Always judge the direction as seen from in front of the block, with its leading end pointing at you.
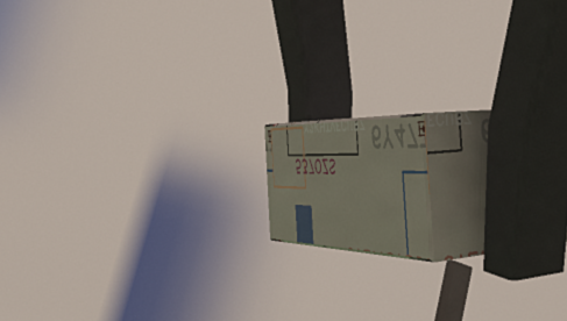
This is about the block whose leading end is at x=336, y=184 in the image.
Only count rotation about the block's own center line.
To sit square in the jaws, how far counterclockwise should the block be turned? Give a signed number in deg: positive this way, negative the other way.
-8
